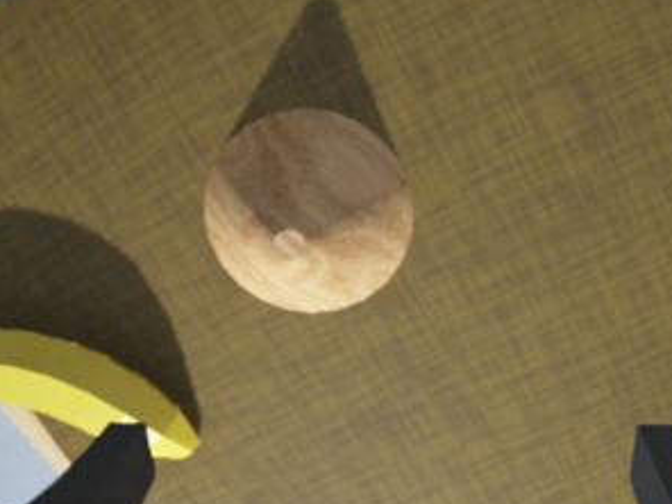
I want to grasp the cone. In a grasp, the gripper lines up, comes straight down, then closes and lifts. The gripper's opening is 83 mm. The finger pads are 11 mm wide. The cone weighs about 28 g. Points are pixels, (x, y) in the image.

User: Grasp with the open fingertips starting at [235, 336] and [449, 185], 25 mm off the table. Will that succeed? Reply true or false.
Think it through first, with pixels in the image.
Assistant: Way in: clear.
The fingers overlap it by 3 mm from their tips.
They meet a corner or a slope.
That's too steep for friction to hold.
Answer: false
